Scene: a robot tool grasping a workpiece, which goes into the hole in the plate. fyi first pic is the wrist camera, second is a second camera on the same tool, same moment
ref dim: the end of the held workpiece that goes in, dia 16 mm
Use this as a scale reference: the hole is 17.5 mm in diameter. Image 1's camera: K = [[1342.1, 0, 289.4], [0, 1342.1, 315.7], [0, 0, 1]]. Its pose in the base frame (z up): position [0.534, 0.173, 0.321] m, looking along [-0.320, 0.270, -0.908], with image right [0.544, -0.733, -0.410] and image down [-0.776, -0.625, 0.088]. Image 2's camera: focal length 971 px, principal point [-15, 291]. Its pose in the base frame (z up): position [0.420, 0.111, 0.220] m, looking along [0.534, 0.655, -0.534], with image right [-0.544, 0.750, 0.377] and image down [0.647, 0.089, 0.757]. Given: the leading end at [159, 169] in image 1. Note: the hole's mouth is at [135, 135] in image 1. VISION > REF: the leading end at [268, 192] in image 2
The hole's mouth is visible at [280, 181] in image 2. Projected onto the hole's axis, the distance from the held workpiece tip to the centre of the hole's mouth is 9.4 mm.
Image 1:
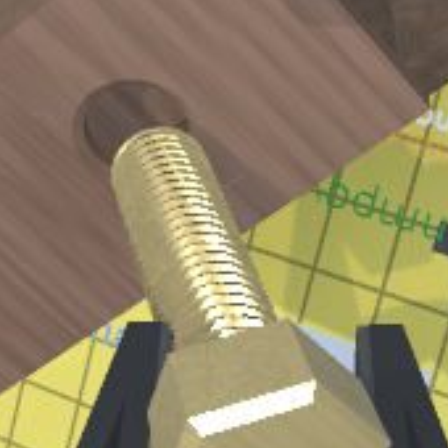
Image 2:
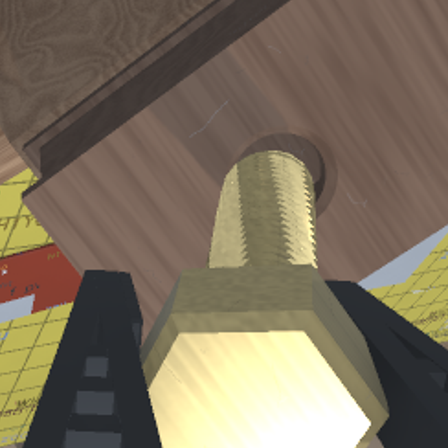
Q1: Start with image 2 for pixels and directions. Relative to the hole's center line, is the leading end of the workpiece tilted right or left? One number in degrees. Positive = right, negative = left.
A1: +14
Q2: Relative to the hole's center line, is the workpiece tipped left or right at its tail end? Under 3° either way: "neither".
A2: Left
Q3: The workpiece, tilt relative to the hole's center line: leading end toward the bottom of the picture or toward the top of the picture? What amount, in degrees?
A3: 5° up
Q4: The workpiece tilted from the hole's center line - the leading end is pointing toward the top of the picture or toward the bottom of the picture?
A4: Up
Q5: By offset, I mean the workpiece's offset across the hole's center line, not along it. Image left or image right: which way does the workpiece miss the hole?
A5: Image left
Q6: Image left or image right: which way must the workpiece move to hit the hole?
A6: Image right
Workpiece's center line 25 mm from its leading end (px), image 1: [188, 250]
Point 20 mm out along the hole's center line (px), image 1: [124, 206]
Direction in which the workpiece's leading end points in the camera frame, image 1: [-0.25, -0.56, 0.79]
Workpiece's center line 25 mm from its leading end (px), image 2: [263, 244]
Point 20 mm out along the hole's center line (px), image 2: [309, 210]
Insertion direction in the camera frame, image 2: [0.04, -0.35, 0.94]
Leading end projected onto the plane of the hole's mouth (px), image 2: [256, 179]
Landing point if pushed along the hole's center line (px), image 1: [162, 136]
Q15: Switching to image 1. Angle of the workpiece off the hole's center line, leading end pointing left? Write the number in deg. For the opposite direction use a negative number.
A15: +13
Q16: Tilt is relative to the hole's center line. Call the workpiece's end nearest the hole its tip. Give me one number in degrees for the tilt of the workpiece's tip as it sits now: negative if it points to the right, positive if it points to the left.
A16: +13°
